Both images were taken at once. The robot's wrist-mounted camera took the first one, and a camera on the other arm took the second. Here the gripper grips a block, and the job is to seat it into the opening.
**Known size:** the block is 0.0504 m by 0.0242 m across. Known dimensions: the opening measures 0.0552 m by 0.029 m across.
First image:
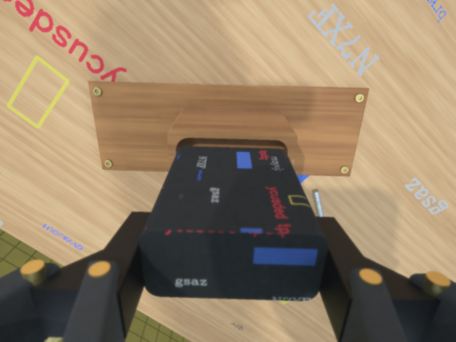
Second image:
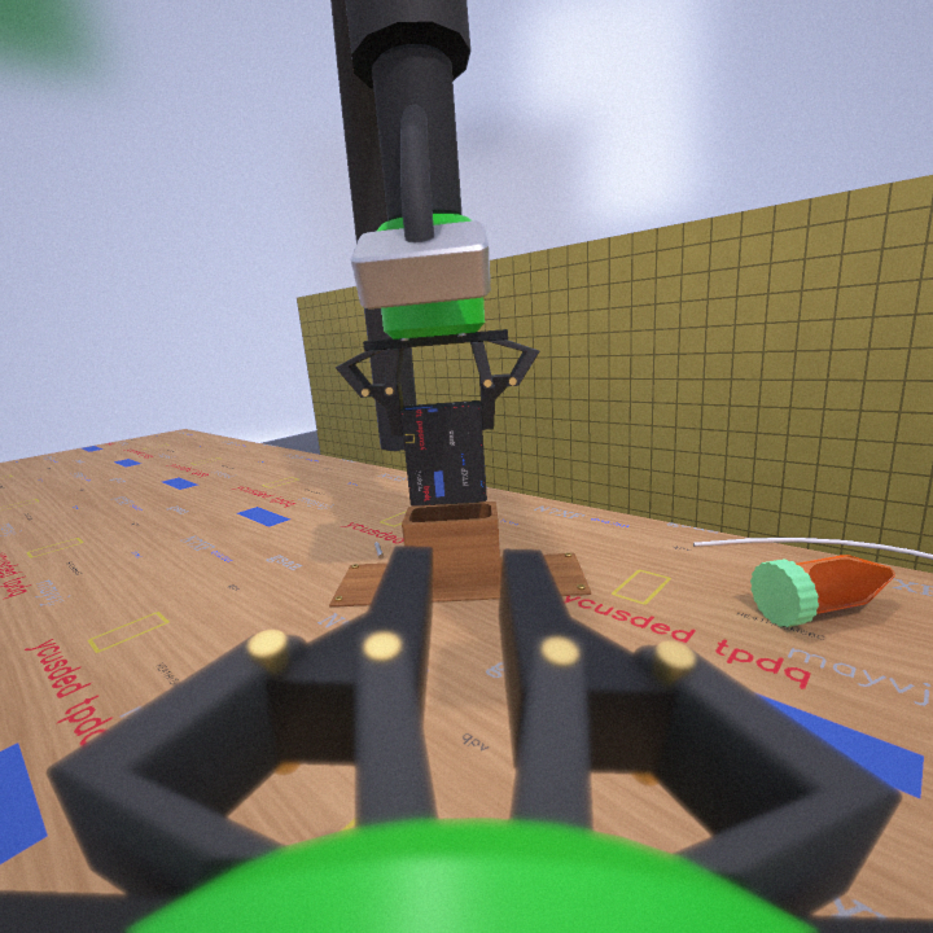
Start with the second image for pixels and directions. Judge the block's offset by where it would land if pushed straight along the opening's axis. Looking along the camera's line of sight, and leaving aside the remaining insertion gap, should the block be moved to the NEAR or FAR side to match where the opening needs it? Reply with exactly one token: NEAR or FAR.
FAR
